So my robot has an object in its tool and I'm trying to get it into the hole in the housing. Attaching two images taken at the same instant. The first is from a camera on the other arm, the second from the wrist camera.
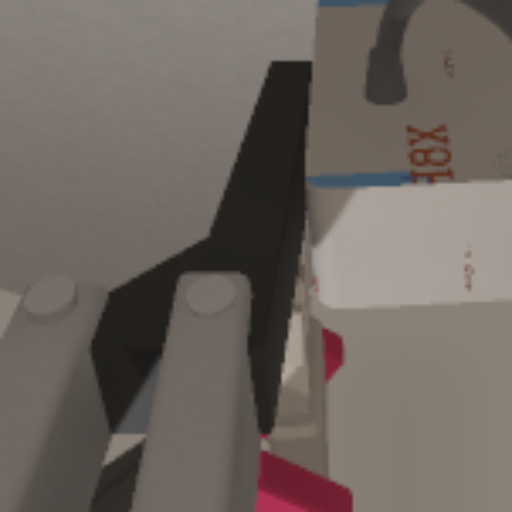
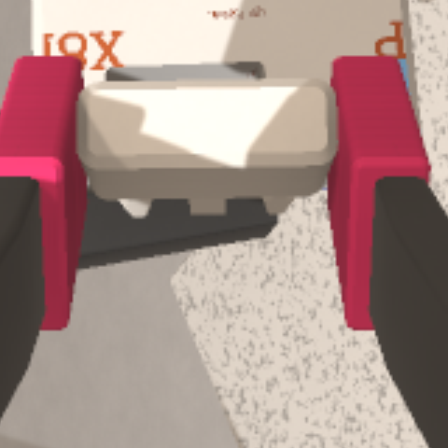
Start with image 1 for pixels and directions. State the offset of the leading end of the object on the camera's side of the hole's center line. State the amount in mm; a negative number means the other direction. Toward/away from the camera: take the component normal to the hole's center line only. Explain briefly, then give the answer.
Image 1: tip at [287, 272], hole at [390, 210]
Image 2: tip at [207, 193], hole at [186, 85]
Let g be the gap along the axis, d the offset away from image 1's camera, and s the offset to the right in image 1
s ≈ -14.6 mm
In image 1 it looks 7.6 mm out along the axis: 0.75 g - 0.66 d - 0.05 s = 7.6
In image 2 it looks 4.9 mm across the axis (right is positive): 0.98 d - 0.22 s = 4.9
Solving: g = 10.7 mm, d = 1.7 mm
Answer: -1.7
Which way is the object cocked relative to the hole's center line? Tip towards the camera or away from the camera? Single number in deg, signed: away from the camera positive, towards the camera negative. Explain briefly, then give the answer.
Tip at [287, 272]
30 mm back along its center line: [301, 431]
If it were straight, that would be at [302, 419]
The difference has a component of 13.1 px towards the camera
At about 5.86 px/mm, that's 13.1 / 5.86 = 2.2 mm
Its back end leans asin(2.2 / 30) = 4° that way, so its tip points away from the camera
Answer: 4
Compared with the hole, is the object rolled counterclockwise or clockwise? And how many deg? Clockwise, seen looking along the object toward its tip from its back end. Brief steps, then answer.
Across its tip, its midline runs from [270, 273] to [304, 270]
Matched to the hole, that would run from [270, 272] to [303, 271]
So it's rolled about 2° clockwise
Answer: 2° clockwise
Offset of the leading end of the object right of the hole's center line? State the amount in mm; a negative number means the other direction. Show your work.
Tip at [287, 272], hole at [390, 210]
Gap along the axis ≈ 10.7 mm
Pushed straight in, it lands at [281, 212]
Its miss has a component of 109.0 px left
Scale that way ≈ 7.44 px/mm
Offset = 109.0 / 7.44 = 14.7 mm
Answer: -14.7
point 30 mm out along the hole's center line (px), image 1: [396, 368]
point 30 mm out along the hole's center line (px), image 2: [205, 7]
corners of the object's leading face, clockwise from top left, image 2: [130, 173], [283, 170], [284, 213], [130, 216]
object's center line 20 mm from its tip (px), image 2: [207, 155]
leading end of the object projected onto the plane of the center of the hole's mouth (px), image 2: [200, 210]
